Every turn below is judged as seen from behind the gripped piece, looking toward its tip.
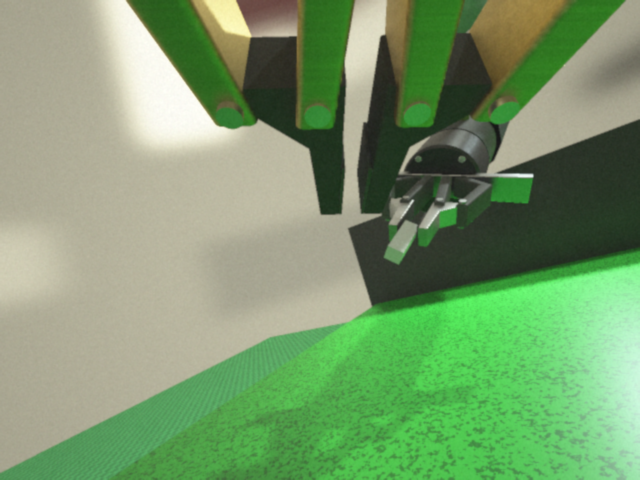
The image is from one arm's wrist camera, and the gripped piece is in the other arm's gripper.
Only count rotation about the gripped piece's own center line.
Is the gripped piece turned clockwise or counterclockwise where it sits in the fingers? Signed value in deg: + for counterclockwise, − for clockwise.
19.5
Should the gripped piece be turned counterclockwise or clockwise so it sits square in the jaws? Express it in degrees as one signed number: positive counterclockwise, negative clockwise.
-19.5
